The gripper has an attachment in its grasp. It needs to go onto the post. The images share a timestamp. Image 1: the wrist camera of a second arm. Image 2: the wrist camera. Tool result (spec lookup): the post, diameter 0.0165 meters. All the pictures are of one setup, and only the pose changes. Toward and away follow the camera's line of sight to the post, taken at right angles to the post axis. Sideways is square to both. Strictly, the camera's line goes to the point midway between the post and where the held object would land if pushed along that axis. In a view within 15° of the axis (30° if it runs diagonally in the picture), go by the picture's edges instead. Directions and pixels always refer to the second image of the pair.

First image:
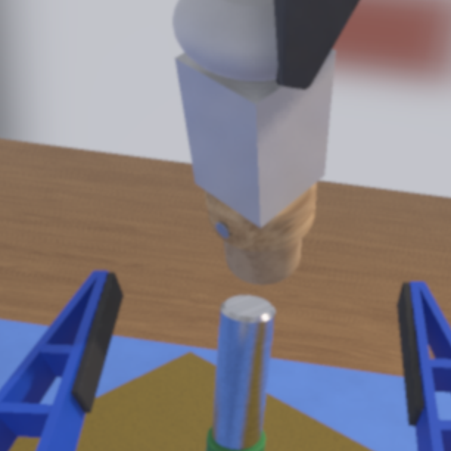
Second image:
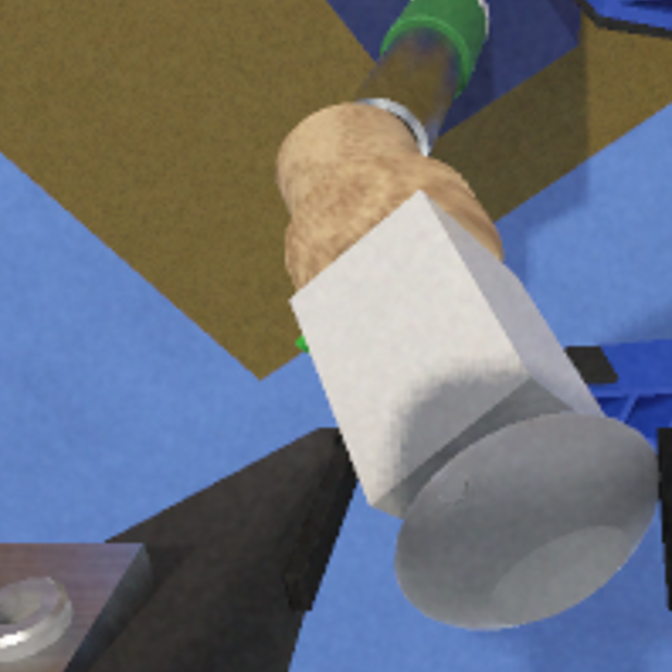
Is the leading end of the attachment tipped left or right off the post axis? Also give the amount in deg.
30 deg left
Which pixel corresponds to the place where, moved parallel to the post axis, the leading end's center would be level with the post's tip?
(369, 128)

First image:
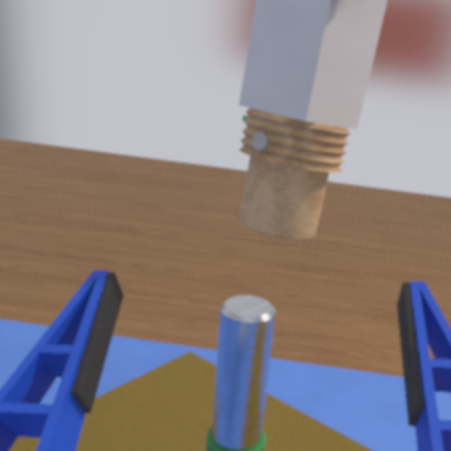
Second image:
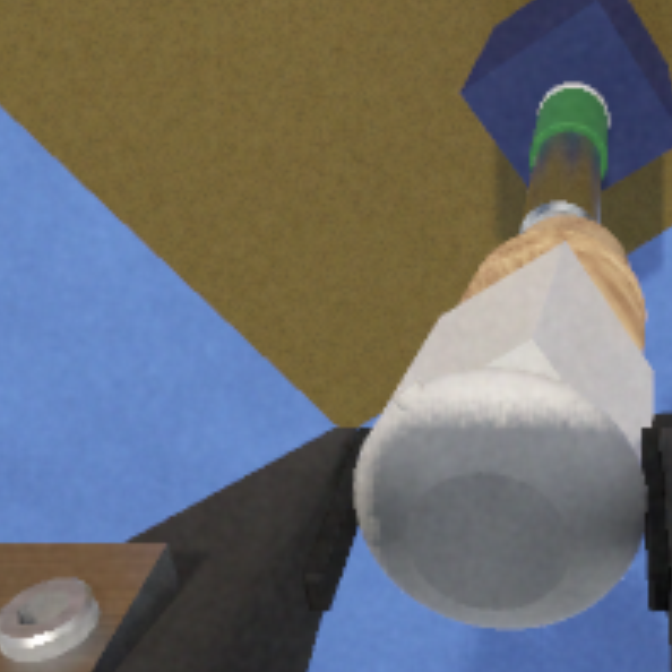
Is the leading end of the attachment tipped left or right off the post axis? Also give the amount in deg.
4 deg right
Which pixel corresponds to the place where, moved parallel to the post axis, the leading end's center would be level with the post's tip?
(573, 217)

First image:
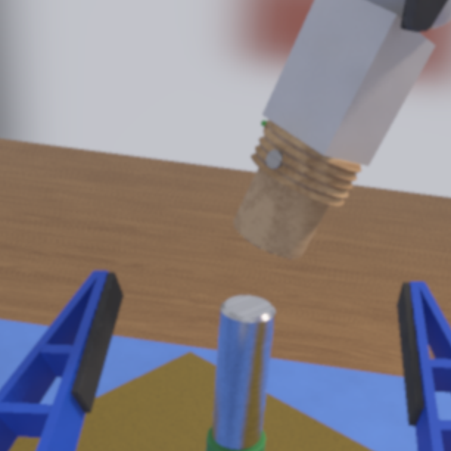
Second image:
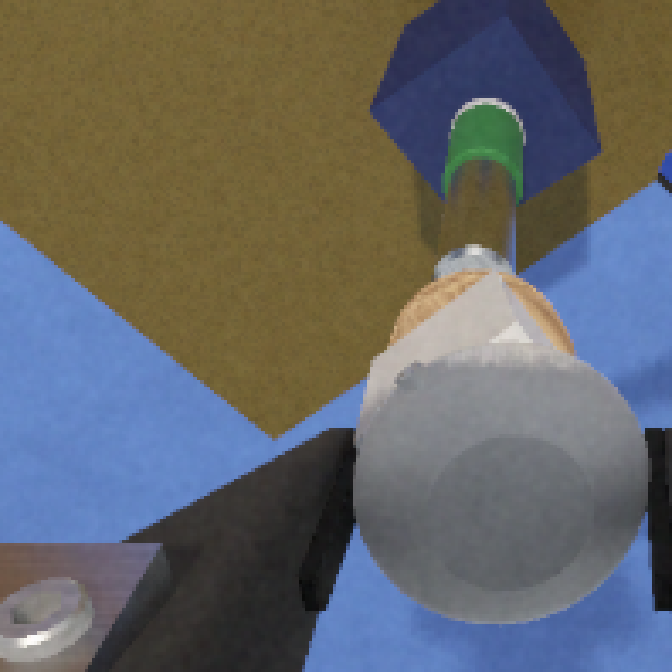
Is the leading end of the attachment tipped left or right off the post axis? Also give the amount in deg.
4 deg left
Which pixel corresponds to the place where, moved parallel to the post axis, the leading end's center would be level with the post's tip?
(478, 269)

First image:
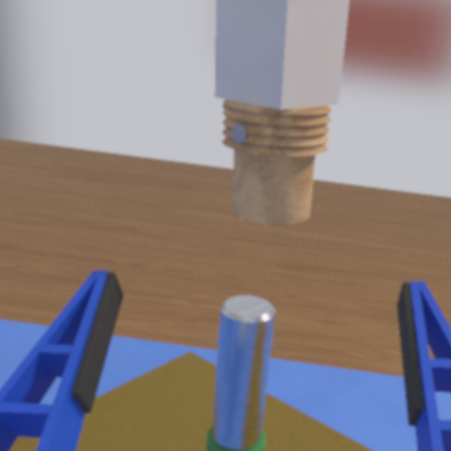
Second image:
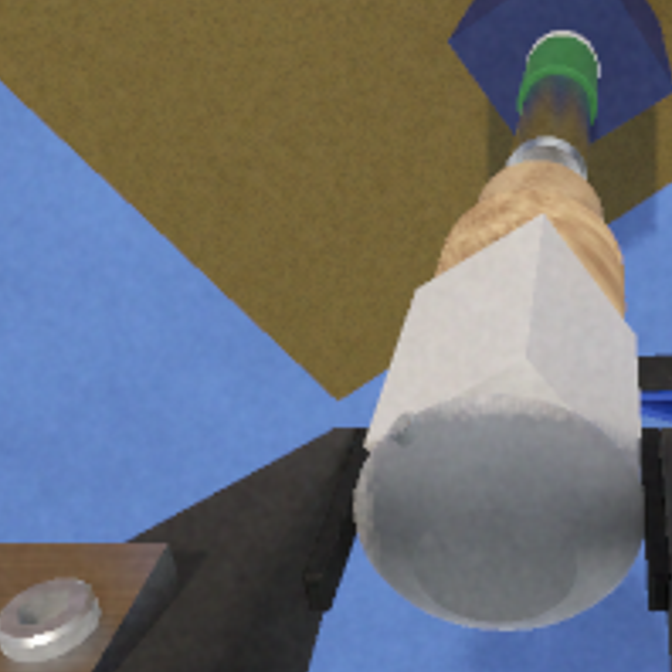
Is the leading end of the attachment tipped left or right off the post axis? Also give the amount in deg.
1 deg left
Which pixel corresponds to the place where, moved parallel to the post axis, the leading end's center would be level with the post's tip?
(548, 159)

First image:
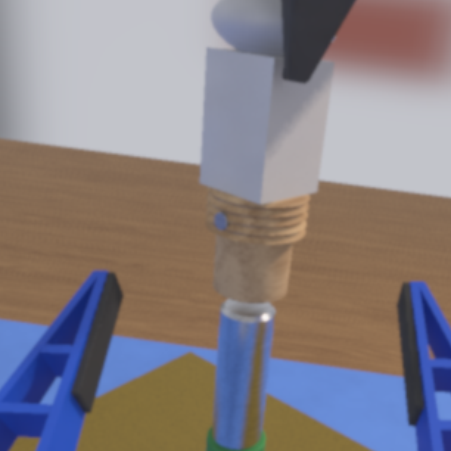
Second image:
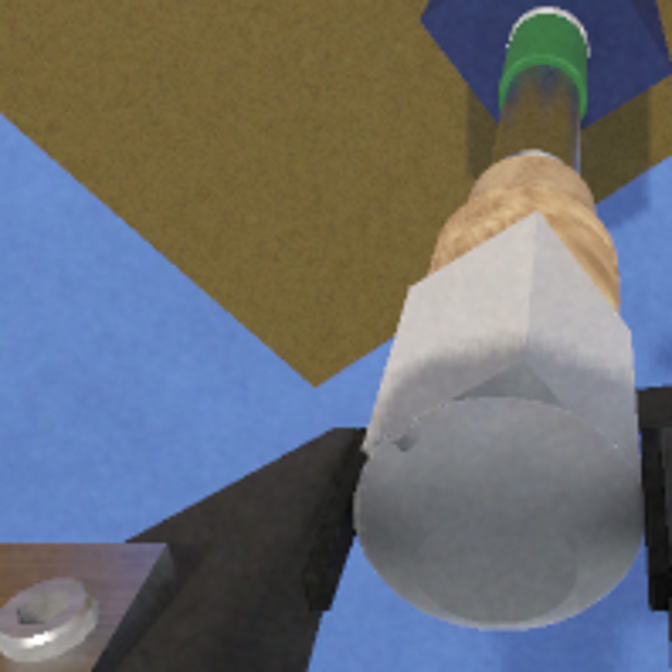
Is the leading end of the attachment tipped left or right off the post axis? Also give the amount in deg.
0 deg
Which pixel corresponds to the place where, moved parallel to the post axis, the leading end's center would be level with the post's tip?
(533, 197)

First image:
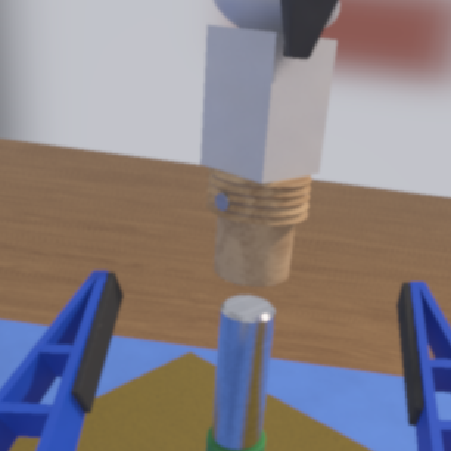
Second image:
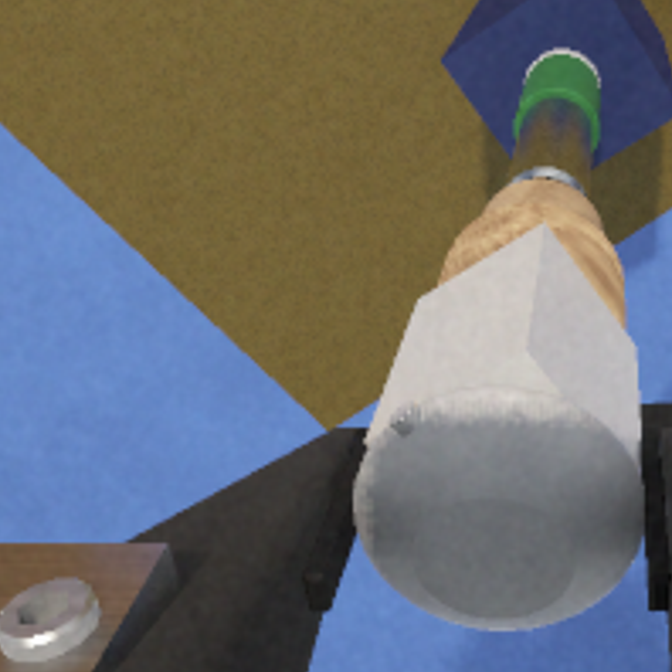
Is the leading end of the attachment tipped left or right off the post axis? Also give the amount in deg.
0 deg
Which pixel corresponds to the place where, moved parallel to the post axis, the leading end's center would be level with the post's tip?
(544, 212)
